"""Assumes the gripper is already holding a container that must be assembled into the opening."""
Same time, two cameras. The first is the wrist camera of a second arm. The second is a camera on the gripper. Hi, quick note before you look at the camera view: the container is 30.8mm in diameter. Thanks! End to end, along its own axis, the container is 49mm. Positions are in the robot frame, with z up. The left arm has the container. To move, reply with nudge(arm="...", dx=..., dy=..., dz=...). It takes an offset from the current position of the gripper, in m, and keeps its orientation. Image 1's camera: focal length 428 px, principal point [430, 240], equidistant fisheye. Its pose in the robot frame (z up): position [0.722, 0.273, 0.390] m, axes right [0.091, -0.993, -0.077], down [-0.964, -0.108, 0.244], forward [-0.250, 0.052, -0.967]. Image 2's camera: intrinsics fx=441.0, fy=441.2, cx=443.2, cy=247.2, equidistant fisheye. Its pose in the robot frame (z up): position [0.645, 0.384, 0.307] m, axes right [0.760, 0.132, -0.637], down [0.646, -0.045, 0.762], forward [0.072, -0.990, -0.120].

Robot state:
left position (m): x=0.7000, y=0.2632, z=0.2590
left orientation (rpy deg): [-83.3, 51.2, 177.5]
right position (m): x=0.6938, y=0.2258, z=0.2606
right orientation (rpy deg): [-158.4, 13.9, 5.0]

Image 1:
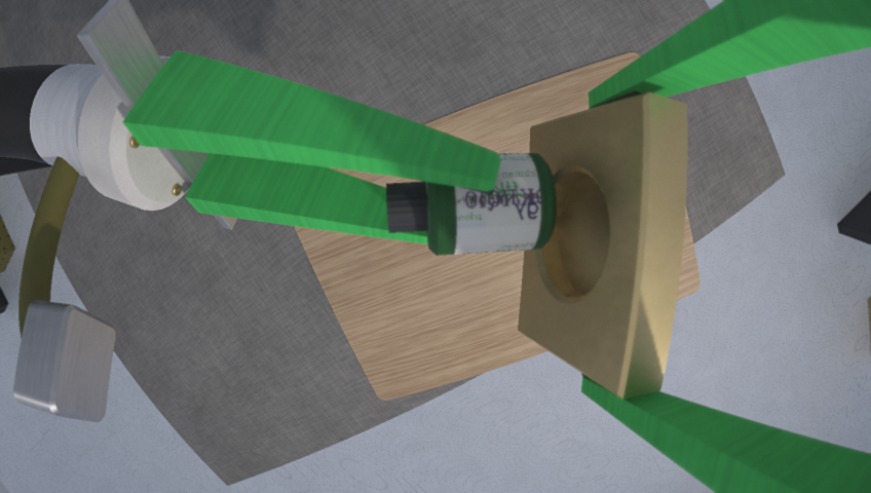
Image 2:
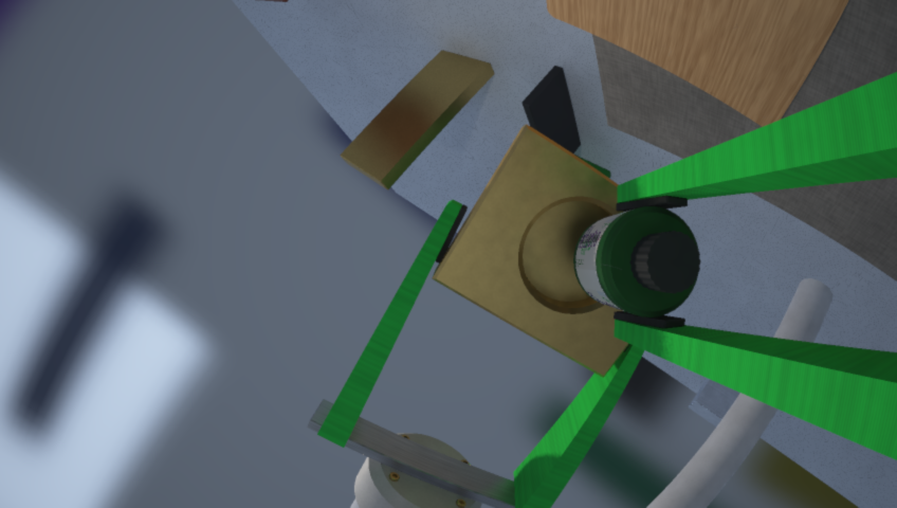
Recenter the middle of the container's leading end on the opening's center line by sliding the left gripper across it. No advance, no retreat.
nudge(arm="left", dx=-0.0090, dy=-0.0025, dz=0.0073)
